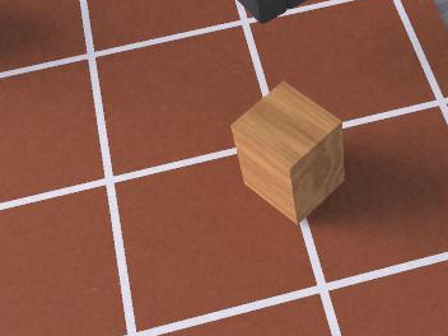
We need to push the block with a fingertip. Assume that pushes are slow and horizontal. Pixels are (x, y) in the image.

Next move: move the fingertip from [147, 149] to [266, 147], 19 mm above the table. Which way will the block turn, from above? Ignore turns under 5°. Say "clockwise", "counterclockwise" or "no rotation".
no rotation
